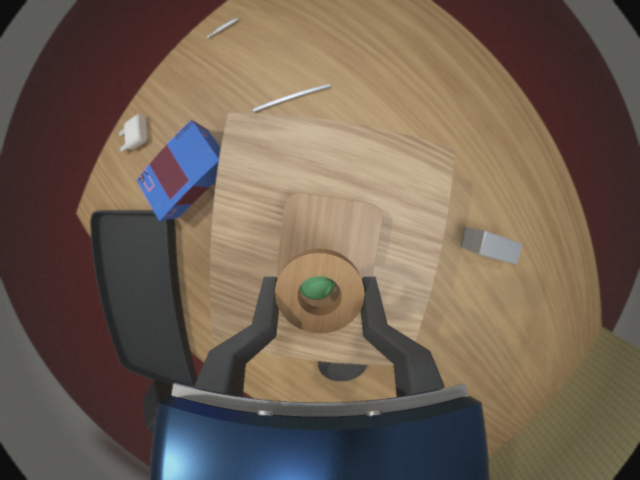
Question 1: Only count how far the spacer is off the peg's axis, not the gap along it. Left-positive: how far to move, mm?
1.8 mm
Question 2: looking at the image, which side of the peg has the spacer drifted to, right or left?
right
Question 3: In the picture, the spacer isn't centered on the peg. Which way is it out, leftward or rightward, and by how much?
Rightward, 1.8 mm
